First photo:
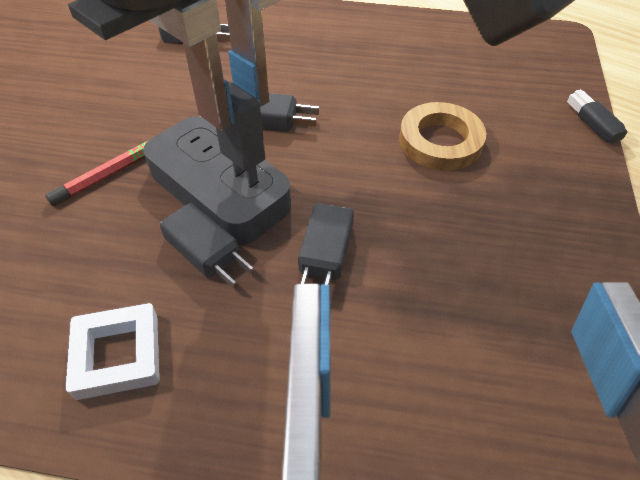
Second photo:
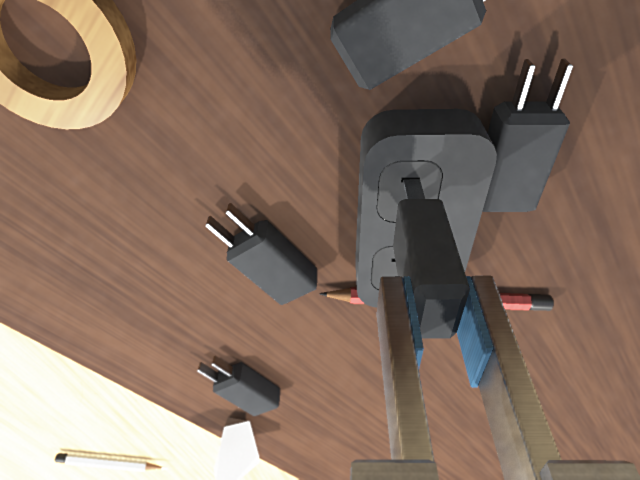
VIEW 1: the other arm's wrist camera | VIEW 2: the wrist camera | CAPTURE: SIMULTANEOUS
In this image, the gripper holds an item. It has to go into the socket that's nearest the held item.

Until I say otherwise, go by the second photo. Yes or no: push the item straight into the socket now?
Yes. It's lined up and straight, so guide it straight in.

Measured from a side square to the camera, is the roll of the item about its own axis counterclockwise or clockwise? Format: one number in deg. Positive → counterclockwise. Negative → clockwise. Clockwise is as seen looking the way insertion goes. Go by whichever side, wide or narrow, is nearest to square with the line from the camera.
-17
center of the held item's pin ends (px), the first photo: [246, 178]
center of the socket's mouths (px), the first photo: [246, 178]
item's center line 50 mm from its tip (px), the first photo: [236, 112]
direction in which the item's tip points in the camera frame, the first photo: [0.00, 0.61, 0.79]
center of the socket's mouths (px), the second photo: [408, 193]
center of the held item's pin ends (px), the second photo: [409, 193]
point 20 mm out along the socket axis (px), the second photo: [416, 226]
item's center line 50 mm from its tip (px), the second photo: [431, 288]
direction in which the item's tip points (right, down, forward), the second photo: [0.01, -0.67, 0.74]
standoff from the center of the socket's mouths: 0.2 mm
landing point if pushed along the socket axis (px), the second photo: [409, 193]
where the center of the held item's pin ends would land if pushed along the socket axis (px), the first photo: [246, 178]
